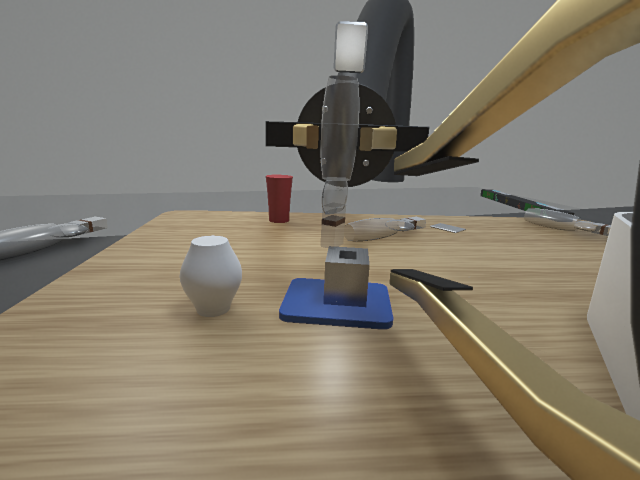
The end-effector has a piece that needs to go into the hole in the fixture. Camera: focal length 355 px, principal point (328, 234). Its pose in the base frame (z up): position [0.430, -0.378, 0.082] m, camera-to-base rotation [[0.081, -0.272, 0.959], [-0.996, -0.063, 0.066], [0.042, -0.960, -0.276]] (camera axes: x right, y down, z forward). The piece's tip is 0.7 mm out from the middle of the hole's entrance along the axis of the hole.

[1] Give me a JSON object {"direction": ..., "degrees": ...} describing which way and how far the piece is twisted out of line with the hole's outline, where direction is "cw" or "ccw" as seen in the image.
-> {"direction": "cw", "degrees": 22}

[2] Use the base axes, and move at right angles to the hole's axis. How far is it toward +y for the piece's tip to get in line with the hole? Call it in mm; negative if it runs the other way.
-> -8.6

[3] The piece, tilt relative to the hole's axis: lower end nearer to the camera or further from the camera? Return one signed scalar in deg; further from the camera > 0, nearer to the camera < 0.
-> 0

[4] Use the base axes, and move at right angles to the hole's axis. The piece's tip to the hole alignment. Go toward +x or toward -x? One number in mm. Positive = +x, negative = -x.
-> -10.9

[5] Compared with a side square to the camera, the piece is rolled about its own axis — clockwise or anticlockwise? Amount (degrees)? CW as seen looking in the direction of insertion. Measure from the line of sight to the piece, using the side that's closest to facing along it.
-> clockwise, 25°

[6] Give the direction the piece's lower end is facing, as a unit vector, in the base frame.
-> [0.00, 0.02, -1.00]

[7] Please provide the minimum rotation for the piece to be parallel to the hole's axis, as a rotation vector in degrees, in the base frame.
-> [-1, 0, 0]

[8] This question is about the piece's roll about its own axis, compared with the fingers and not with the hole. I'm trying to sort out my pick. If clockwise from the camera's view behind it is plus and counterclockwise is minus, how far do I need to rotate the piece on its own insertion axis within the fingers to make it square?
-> -22°

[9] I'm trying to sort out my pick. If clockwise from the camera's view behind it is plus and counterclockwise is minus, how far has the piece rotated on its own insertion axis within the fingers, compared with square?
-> 22°

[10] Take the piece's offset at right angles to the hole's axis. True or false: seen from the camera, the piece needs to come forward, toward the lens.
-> True

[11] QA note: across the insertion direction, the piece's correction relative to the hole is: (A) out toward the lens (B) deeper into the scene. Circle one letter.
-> A

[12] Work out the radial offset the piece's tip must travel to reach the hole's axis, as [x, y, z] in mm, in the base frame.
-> [-10.9, -8.6, 0.0]

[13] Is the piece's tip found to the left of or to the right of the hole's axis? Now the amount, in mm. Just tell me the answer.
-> left, 8.2 mm

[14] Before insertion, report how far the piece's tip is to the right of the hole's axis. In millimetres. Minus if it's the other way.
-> -8.2

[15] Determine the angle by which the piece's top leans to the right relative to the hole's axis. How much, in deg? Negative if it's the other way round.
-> 1

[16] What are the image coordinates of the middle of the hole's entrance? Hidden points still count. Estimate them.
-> (347, 254)

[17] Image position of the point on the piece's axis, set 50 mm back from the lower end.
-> (338, 146)

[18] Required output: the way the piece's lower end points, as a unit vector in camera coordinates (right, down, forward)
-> [-0.06, 0.96, 0.28]

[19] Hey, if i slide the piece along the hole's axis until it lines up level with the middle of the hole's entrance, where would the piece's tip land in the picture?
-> (331, 246)

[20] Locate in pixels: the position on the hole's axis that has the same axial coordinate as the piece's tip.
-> (347, 253)
